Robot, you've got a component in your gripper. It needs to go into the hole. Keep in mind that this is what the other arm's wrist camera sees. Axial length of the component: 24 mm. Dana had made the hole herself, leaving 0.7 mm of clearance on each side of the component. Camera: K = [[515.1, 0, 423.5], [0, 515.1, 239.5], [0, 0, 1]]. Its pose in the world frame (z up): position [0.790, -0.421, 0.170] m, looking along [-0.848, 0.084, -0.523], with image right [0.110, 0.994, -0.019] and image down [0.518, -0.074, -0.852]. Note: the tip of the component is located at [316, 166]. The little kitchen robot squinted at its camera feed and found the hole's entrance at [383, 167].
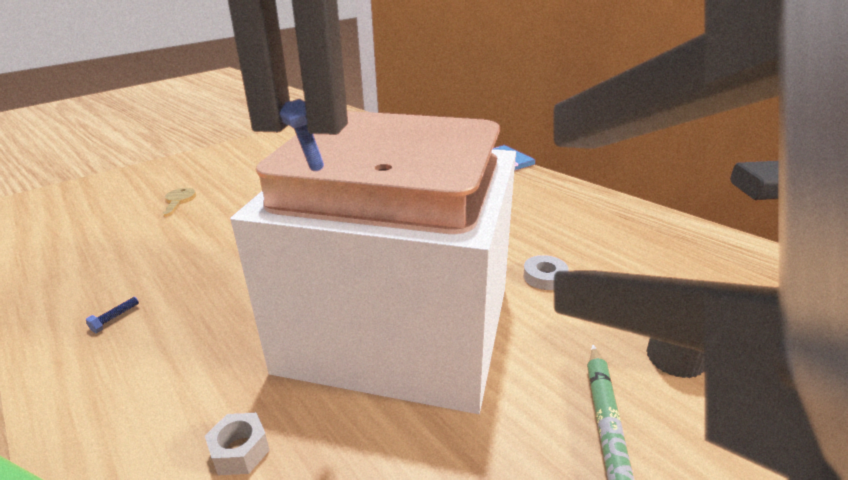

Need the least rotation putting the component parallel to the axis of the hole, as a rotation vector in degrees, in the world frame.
[-7, -23, 0]

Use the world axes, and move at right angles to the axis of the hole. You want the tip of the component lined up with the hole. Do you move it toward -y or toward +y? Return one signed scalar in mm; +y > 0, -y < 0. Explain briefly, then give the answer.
Move to the right ≈ 22.2 mm, along [-0.05, 1.00, 0.00]
Move further from the camera ≈ 13.9 mm, along [-1.00, -0.05, 0.00]
y: 22.2 × 1.0 + 13.9 × -0.05 = 21.5 mm
Answer: 21.5

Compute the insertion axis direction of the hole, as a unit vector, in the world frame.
[0.00, 0.00, -1.00]

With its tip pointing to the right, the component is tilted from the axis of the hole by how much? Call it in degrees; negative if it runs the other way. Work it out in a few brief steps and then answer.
Tip at [316, 166]
20 mm back along its center line: [298, 119]
If it were straight, that would be at [308, 104]
The difference has a component of 9.3 px to the left
At about 3.45 px/mm, that's 9.3 / 3.45 = 2.7 mm
Its upper end leans asin(2.7 / 20) = 8° that way, so its tip points to the right
Answer: 8

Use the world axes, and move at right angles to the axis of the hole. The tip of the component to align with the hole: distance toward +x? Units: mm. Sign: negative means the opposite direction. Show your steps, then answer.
Move to the right ≈ 22.2 mm, along [-0.05, 1.00, 0.00]
Move further from the camera ≈ 13.9 mm, along [-1.00, -0.05, 0.00]
x: 22.2 × -0.05 + 13.9 × -1.0 = -15.0 mm
Answer: -15.0

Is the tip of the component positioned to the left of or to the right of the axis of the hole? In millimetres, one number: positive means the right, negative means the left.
-22.2

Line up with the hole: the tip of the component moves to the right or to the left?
right

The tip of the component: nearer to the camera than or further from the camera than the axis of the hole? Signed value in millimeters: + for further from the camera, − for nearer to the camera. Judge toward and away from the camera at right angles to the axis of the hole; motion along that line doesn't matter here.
-13.9

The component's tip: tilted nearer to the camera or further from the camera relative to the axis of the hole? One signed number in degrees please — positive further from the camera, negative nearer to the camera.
23
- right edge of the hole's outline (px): [392, 166]
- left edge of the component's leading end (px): [309, 167]
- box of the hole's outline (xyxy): [374, 163, 392, 171]
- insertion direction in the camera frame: [0.02, 0.85, 0.52]
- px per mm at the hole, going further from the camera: 1.1
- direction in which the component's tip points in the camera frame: [0.09, 0.57, 0.82]
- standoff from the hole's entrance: 8.3 mm
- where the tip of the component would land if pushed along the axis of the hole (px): [320, 189]
